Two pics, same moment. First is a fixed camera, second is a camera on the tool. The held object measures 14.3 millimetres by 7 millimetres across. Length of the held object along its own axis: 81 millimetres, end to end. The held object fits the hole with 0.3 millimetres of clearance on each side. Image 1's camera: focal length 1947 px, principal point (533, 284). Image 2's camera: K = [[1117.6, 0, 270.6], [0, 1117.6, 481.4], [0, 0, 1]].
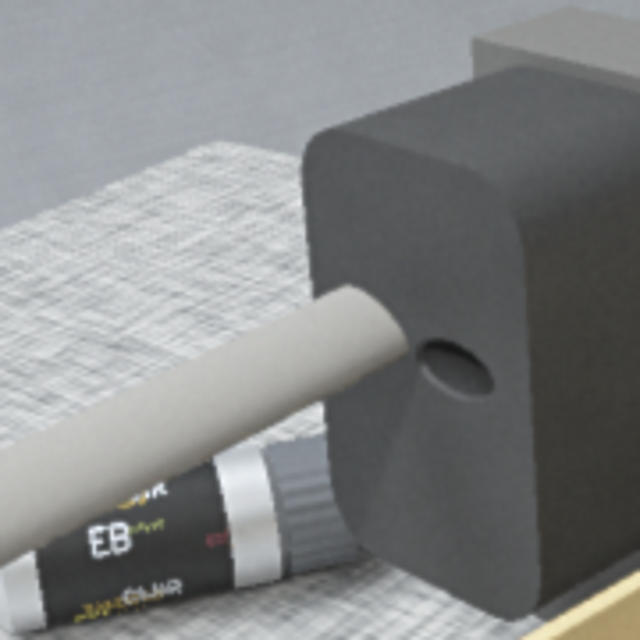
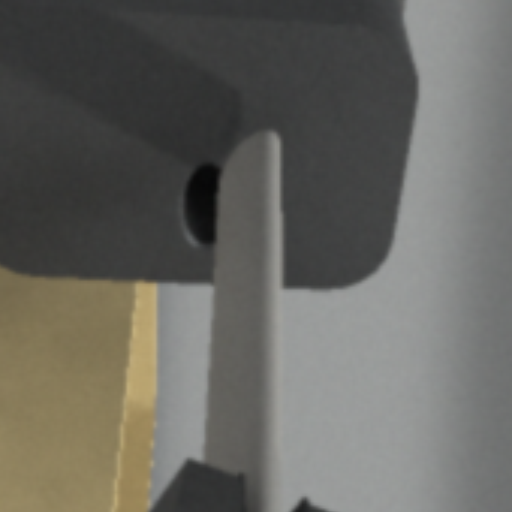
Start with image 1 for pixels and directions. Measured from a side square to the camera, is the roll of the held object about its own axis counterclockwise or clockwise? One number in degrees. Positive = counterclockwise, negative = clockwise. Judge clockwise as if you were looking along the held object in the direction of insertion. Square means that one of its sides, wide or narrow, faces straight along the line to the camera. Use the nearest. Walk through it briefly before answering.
Across its tip, its midline runs from (340, 291) to (407, 352)
Square to the camera, that would run from (351, 277) to (396, 366)
So it's rolled about 32° counterclockwise
So: 32

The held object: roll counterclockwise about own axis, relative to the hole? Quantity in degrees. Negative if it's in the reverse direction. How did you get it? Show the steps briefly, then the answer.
Across its tip, its midline runs from (340, 291) to (407, 352)
Matched to the hole, that would run from (339, 309) to (409, 334)
So it's rolled about 26° clockwise
So: -26

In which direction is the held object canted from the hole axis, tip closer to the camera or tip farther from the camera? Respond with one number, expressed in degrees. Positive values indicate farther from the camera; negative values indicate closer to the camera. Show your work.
Tip at (373, 321)
50 mm back along its center line: (81, 467)
If it were straight, that would be at (68, 452)
The difference has a component of 5.8 px closer to the camera
At about 3.65 px/mm, that's 5.8 / 3.65 = 1.6 mm
Its rear end leans asin(1.6 / 50) = 2° that way, so its tip points farther from the camera
So: 2

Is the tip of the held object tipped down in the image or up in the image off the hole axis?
up

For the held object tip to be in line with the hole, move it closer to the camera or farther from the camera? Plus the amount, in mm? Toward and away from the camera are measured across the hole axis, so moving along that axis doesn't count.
closer, 5.5 mm
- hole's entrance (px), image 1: (454, 369)
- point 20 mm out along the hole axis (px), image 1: (344, 420)
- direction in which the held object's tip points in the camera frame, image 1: [0.66, -0.34, 0.67]
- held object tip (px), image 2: (249, 168)
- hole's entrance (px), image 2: (206, 207)
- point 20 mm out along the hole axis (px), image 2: (204, 279)
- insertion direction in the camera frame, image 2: [-0.02, -0.71, 0.71]
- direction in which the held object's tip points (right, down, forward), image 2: [0.00, -0.74, 0.67]
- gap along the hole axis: 5.3 mm
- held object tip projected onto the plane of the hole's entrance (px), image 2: (249, 151)
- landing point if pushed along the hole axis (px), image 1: (401, 309)

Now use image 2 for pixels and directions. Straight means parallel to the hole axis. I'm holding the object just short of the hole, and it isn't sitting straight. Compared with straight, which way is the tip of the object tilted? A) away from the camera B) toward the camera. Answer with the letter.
B
